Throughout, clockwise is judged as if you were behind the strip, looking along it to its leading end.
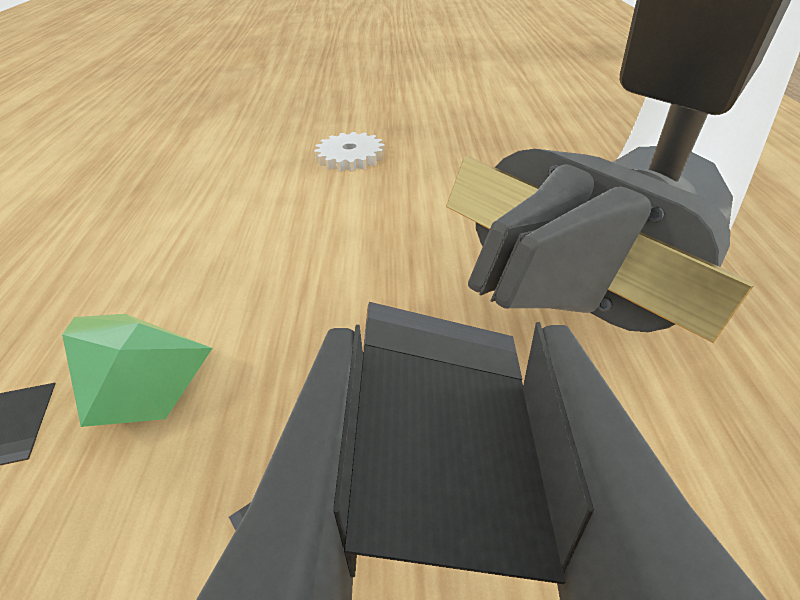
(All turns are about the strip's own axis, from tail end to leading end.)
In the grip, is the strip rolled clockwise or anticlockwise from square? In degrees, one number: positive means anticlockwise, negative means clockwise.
-19.2
